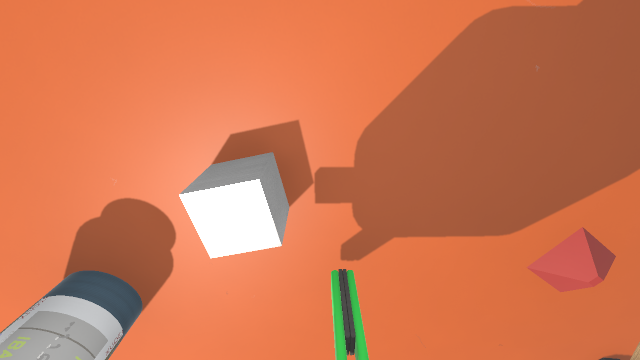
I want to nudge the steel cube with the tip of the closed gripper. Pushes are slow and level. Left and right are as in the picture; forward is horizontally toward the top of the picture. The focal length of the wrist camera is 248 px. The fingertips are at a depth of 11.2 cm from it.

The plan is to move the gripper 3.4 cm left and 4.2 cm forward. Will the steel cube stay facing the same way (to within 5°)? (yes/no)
no
